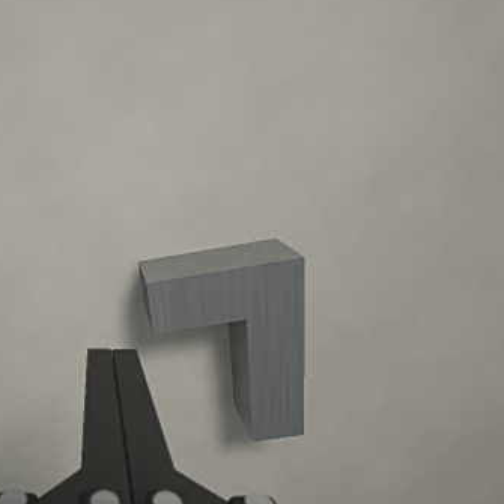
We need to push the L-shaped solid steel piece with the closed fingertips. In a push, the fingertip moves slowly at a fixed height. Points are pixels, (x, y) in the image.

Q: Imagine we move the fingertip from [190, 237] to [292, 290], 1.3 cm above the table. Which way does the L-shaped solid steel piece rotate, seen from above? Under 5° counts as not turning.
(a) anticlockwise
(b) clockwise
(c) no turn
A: b
